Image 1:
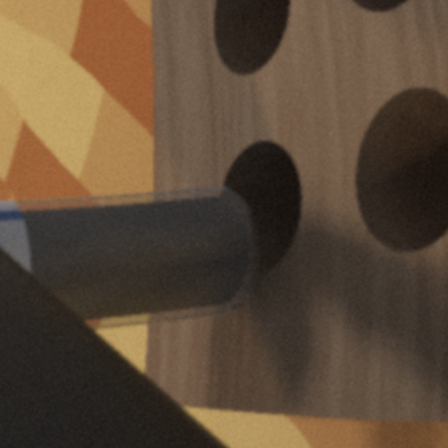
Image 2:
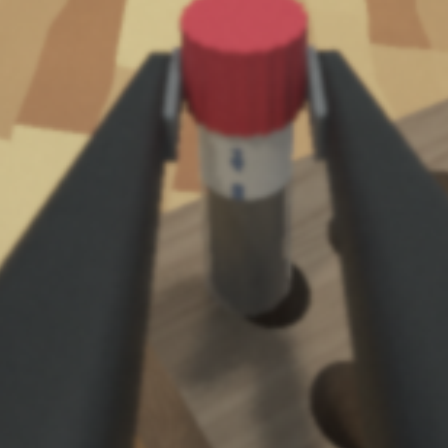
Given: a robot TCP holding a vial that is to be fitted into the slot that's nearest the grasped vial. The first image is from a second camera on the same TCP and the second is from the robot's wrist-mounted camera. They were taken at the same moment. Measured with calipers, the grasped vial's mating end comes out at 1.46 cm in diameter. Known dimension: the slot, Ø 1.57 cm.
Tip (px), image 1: [230, 249]
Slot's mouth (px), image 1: [257, 207]
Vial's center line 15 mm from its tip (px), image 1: [110, 261]
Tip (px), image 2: [247, 283]
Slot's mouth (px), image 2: [268, 288]
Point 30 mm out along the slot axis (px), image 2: [306, 168]
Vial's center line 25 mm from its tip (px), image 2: [245, 171]
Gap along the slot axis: 3.5 mm
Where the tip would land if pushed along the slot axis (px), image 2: [243, 296]
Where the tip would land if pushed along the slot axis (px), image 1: [253, 249]
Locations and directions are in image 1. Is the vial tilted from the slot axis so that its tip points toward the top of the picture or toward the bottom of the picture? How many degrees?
8° up
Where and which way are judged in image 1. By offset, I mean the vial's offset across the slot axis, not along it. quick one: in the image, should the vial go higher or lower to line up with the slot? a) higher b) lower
a
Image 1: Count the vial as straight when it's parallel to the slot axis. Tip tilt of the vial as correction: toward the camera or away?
As correction, the tip should be tilted 9° away from the camera.
